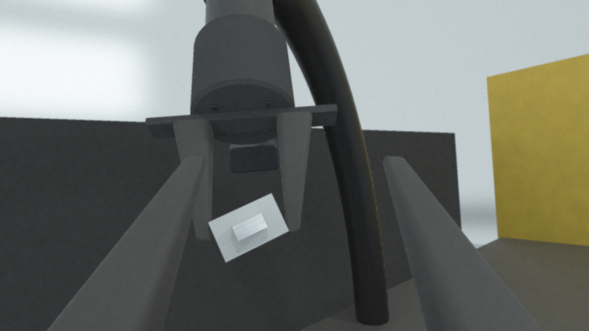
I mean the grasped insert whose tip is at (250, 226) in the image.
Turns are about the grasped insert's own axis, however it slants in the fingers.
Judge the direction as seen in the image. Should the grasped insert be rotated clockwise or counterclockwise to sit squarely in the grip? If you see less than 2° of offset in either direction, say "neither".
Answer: Clockwise
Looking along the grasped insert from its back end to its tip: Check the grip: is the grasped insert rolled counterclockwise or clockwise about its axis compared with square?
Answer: Clockwise
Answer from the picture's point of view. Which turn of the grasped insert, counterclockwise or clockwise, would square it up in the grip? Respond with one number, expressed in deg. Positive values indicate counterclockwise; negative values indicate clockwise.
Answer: -20
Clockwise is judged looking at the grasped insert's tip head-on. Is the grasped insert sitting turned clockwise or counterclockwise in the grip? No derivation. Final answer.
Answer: Counterclockwise
